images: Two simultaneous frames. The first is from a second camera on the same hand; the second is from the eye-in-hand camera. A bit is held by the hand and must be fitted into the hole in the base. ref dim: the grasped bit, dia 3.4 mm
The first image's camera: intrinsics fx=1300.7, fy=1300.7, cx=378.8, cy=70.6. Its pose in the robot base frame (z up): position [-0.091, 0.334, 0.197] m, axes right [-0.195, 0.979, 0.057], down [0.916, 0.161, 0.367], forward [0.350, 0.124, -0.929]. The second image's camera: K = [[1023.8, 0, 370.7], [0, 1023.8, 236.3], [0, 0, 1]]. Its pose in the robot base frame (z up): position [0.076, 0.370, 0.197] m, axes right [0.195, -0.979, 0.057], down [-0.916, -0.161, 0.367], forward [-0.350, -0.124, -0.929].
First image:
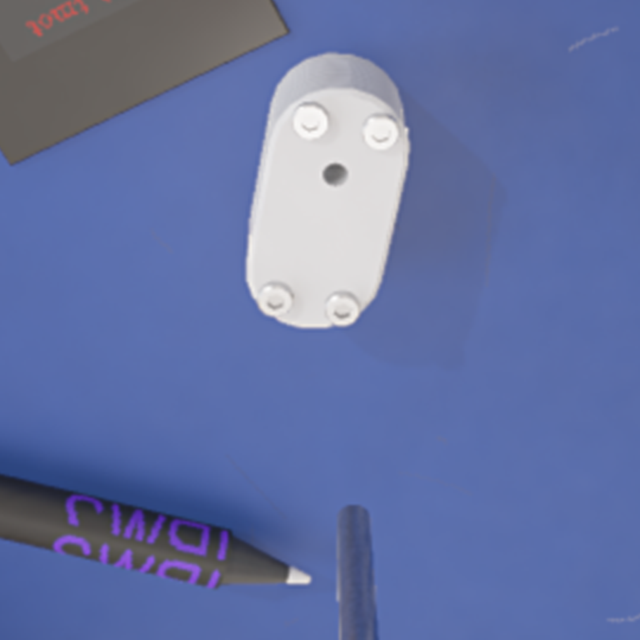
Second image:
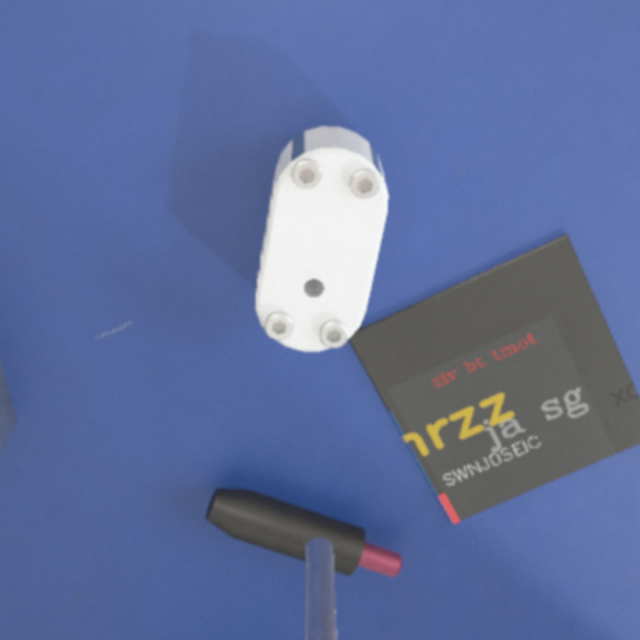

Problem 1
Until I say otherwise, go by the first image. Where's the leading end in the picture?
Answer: (353, 517)
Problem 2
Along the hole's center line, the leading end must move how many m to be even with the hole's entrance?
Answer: 0.0772 m
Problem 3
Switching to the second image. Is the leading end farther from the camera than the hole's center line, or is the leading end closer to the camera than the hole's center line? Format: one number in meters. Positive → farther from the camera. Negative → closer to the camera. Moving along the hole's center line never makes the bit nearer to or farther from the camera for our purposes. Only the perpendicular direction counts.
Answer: 0.0000
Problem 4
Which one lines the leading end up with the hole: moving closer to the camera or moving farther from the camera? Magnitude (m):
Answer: 0.0000 m
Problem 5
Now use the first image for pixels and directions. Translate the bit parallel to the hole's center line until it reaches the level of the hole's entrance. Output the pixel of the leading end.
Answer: (334, 174)
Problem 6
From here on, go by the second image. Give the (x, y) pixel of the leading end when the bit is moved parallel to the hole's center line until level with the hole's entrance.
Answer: (315, 288)
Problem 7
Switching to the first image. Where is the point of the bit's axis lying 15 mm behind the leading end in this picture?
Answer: (358, 622)
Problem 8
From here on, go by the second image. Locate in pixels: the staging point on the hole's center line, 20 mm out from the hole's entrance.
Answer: (314, 335)
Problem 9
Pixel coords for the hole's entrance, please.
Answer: (313, 288)
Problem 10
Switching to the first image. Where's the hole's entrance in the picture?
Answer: (335, 174)
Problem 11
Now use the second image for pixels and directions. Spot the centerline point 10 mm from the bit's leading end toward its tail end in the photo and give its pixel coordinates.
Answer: (320, 608)
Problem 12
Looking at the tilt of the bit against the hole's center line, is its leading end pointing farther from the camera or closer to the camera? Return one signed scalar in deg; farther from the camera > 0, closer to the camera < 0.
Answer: -4
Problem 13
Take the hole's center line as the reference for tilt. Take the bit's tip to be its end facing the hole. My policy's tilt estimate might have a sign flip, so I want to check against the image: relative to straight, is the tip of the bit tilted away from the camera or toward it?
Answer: The tip is tilted toward the camera.
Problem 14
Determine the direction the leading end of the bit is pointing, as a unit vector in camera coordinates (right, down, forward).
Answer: [-0.06, -0.44, 0.90]
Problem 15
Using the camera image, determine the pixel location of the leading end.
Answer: (319, 546)
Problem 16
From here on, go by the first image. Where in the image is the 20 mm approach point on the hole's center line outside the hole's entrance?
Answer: (339, 237)
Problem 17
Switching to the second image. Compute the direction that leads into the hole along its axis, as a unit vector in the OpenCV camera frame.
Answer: [-0.06, -0.37, 0.93]
